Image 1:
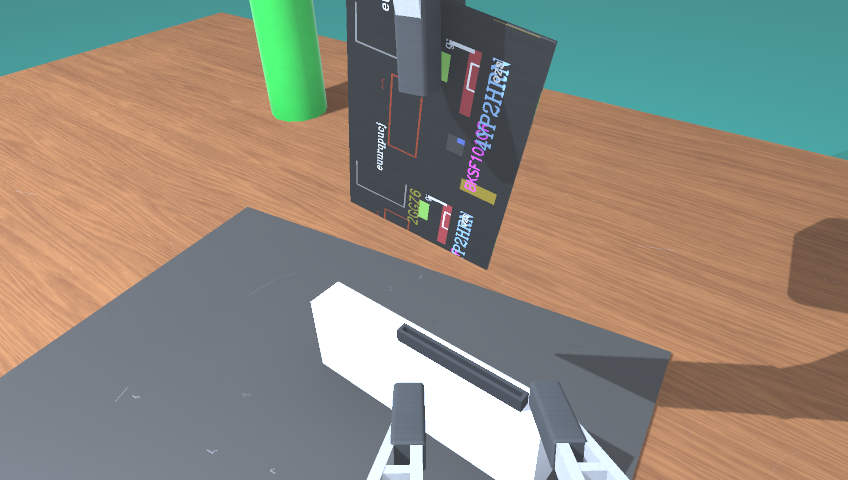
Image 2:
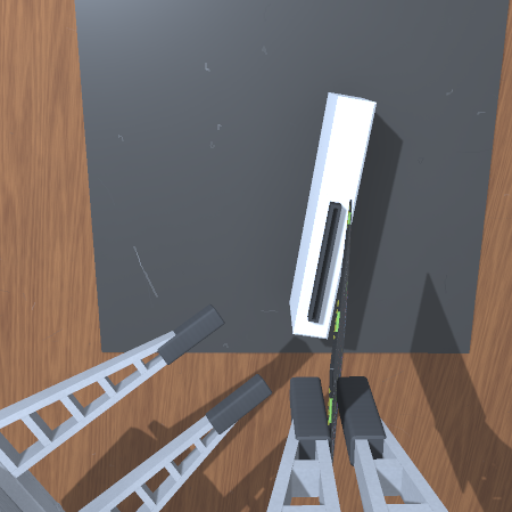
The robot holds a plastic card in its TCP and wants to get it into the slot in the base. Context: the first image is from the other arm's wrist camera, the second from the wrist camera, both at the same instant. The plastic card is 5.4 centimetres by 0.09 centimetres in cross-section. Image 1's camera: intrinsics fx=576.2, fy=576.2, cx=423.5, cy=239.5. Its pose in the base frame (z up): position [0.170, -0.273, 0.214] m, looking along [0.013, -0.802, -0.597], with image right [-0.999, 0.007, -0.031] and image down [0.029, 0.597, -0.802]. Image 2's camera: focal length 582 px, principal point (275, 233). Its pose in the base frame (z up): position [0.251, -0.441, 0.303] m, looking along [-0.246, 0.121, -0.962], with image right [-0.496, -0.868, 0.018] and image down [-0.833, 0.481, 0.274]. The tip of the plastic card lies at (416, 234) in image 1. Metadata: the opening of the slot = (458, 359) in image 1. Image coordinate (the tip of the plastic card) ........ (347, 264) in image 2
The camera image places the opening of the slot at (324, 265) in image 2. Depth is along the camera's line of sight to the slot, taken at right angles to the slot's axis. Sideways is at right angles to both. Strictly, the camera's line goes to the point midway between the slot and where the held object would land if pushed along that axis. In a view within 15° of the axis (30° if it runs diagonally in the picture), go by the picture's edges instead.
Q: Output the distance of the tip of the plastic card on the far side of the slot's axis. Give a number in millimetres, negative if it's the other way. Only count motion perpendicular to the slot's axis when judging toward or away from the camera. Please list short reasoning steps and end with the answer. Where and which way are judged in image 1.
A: Image 1: tip at (416, 234), slot at (458, 359)
Image 2: tip at (347, 264), slot at (324, 265)
Let g be the gap along the axis, d the offset away from image 1's camera, and s the offset to the right in image 1
s ≈ -14.1 mm
In image 1 it looks 41.7 mm out along the axis: 0.66 g + 0.75 d + 0.04 s = 41.7
In image 2 it looks 8.3 mm across the axis (right is positive): 0.98 d + 0.2 s = 8.3
Solving: g = 51.1 mm, d = 11.3 mm
Final answer: +11.3
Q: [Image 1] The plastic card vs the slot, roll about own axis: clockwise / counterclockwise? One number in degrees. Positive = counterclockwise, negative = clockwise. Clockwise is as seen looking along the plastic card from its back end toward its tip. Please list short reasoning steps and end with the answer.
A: Across its tip, its midline runs from (354, 202) to (483, 267)
Matched to the slot, that would run from (361, 195) to (476, 276)
So it's rolled about 10° counterclockwise
Final answer: +10
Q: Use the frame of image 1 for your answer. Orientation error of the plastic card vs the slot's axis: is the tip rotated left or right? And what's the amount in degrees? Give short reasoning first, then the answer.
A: Tip at (416, 234)
50 mm back along its center line: (430, 122)
If it were straight, that would be at (410, 95)
The difference has a component of 20.9 px right
At about 3.54 px/mm, that's 20.9 / 3.54 = 5.9 mm
Its back end leans asin(5.9 / 50) = 7° that way, so its tip points left
Final answer: Left, 7 degrees
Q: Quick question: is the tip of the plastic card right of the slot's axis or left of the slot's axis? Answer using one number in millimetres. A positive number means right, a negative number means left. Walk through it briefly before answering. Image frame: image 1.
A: Tip at (416, 234), slot at (458, 359)
Gap along the axis ≈ 50.8 mm
Pushed straight in, it lands at (421, 338)
Its miss has a component of 36.4 px left
Scale that way ≈ 2.58 px/mm
Offset = 36.4 / 2.58 = 14.1 mm
Final answer: -14.1
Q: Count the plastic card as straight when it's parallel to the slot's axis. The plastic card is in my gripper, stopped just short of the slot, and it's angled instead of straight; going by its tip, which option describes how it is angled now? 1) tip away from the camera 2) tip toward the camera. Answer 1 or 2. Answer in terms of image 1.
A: 1
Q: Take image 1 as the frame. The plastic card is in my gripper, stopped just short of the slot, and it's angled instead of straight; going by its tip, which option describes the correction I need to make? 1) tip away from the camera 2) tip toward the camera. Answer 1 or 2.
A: 2
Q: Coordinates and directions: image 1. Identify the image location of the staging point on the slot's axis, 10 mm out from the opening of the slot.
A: (458, 341)
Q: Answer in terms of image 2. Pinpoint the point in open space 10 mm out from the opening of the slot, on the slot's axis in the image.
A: (326, 272)
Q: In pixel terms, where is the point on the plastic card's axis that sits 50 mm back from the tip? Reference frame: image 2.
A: (338, 354)
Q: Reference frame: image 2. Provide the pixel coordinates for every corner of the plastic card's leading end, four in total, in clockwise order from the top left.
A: (349, 202), (352, 202), (346, 319), (343, 319)
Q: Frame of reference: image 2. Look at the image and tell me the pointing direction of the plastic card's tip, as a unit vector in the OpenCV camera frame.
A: [0.16, -0.49, 0.86]
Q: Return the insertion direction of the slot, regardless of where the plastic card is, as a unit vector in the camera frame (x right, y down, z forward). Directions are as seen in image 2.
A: [-0.02, -0.27, 0.96]
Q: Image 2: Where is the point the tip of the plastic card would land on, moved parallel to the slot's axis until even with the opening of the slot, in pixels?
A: (332, 228)
